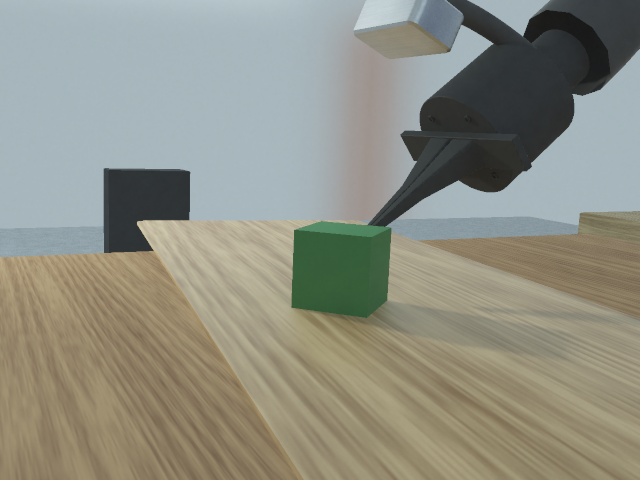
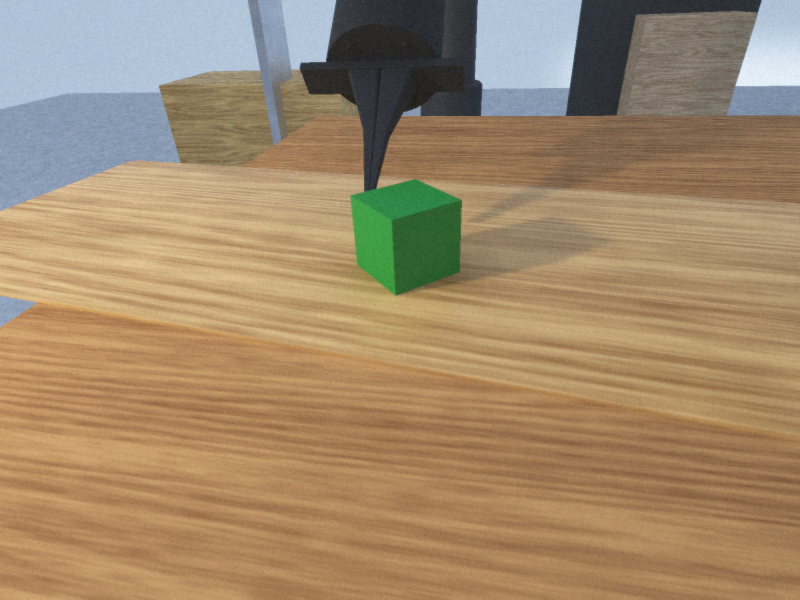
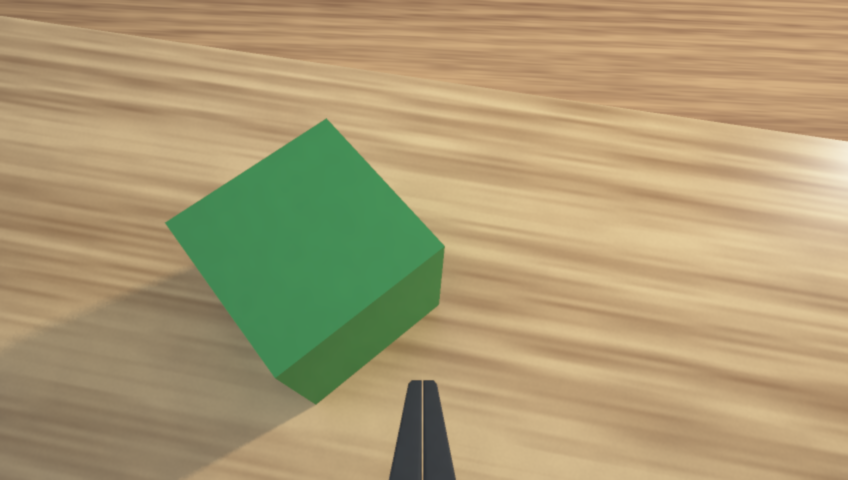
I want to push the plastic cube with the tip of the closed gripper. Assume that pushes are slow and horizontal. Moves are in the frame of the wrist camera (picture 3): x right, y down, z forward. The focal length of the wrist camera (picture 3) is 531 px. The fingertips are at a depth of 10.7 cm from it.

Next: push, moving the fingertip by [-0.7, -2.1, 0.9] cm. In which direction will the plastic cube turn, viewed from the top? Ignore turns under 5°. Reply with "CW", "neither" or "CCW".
CCW

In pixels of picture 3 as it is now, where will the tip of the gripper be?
[389, 278]

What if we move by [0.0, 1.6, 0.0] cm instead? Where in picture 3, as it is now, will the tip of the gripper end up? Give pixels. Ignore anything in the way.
[423, 463]

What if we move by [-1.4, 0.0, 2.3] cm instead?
[364, 360]
